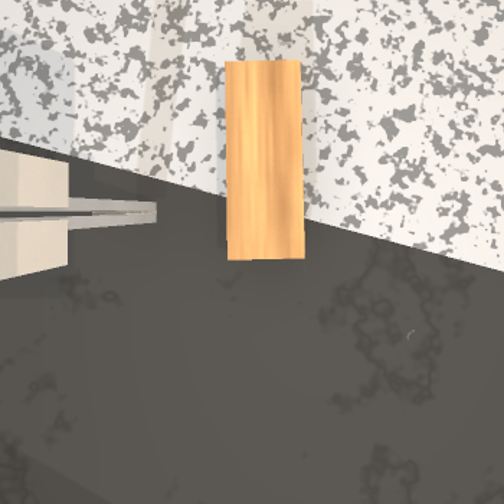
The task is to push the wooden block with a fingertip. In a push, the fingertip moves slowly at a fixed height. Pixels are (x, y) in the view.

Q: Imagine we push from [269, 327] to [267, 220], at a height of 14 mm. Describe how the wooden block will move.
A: It slides along with almost no turn.
